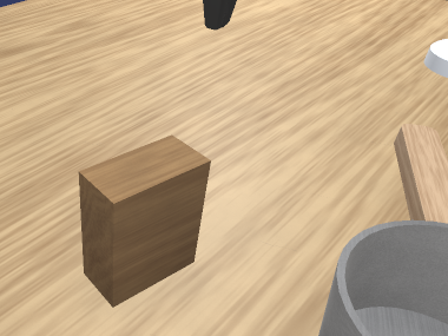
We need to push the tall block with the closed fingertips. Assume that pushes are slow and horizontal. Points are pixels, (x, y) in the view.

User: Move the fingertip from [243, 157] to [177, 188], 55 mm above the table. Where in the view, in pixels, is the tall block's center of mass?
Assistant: [142, 221]

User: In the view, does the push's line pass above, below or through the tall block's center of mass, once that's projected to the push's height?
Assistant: Through it

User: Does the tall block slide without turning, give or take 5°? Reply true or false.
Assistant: true
